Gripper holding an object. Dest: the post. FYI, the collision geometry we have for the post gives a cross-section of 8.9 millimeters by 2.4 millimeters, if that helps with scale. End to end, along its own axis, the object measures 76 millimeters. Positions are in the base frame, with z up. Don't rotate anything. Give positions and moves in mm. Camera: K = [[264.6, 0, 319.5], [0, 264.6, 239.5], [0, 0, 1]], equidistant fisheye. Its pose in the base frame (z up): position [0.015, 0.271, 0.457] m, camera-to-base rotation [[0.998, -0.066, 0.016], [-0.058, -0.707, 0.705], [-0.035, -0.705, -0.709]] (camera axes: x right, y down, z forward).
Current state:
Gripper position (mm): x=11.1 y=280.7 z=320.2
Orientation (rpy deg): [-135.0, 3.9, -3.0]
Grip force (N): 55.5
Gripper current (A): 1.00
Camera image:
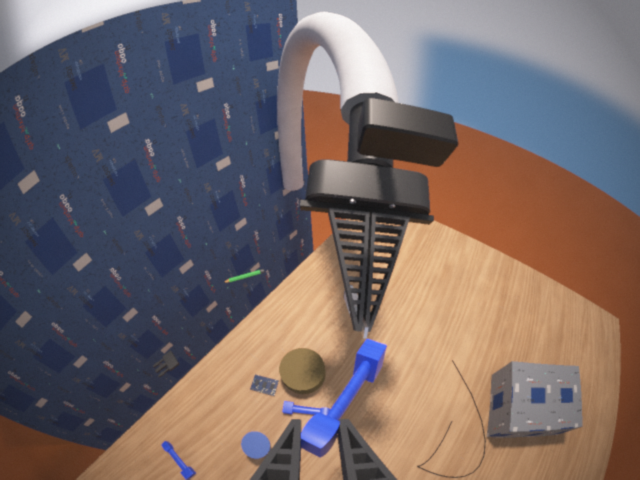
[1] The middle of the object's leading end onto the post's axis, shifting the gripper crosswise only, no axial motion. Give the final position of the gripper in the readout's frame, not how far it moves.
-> x=10.5 y=281.7 z=321.3
